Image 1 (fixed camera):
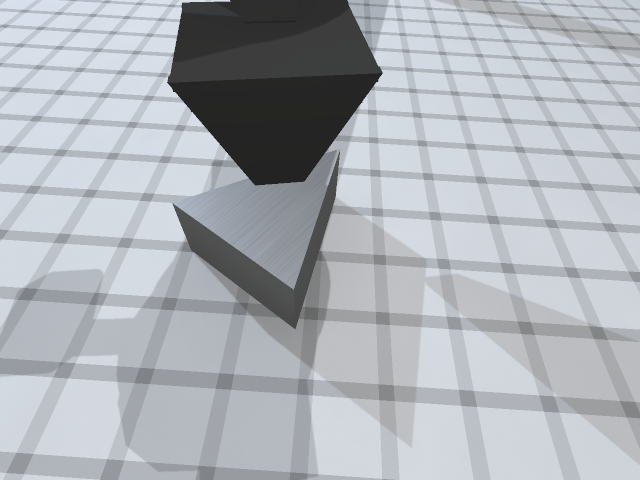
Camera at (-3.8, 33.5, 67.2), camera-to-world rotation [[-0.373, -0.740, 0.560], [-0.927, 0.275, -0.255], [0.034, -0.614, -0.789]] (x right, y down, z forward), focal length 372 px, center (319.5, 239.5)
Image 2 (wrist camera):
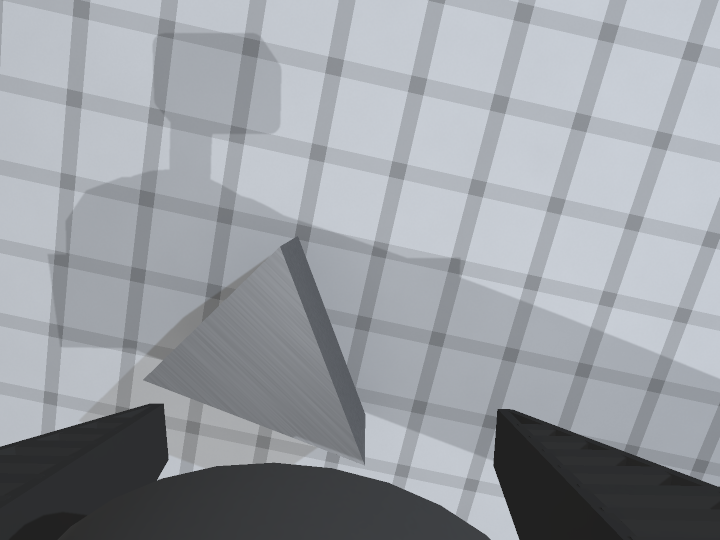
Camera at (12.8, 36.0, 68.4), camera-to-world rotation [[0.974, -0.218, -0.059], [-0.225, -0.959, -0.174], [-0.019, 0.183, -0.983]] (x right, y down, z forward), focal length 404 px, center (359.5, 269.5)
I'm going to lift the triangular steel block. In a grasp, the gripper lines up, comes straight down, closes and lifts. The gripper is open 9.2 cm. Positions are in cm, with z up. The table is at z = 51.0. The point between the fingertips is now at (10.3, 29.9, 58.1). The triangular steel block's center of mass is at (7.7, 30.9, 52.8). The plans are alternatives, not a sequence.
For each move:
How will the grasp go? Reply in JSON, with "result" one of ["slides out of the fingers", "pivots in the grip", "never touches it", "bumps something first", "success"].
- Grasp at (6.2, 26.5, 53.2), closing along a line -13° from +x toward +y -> {"result": "slides out of the fingers"}
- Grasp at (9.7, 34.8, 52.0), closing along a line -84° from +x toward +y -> {"result": "bumps something first"}
